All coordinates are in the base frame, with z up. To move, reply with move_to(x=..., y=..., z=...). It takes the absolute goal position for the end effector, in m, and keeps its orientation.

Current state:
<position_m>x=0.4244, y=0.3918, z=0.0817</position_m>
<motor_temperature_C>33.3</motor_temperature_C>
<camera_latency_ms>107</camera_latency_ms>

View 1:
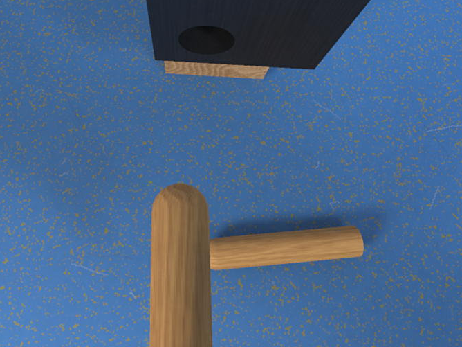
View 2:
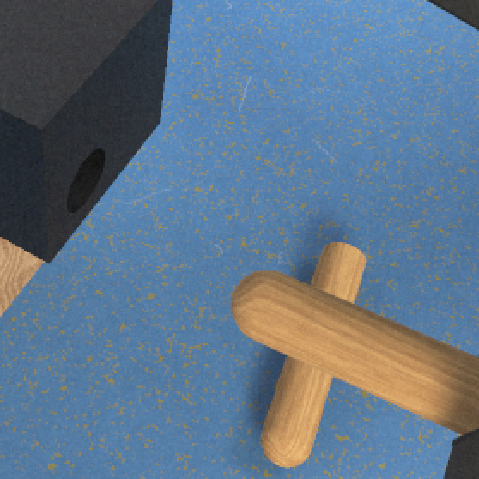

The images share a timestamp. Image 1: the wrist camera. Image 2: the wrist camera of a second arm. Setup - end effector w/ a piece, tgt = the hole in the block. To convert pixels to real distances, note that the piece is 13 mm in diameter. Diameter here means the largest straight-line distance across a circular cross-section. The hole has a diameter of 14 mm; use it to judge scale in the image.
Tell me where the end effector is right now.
x=0.4244, y=0.3918, z=0.0817
